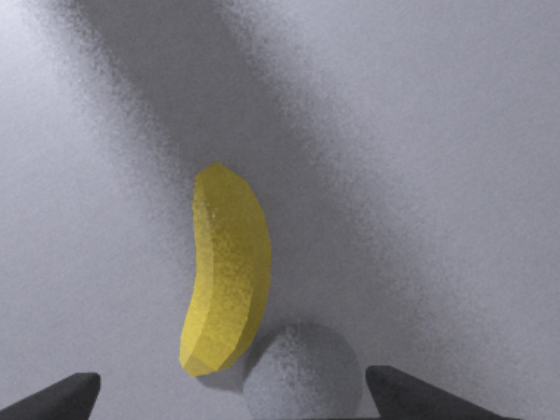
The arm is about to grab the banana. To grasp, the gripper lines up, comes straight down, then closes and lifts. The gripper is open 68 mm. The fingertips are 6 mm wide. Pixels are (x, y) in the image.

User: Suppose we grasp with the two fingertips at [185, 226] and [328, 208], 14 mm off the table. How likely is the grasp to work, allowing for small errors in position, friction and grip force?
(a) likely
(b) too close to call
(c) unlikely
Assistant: b
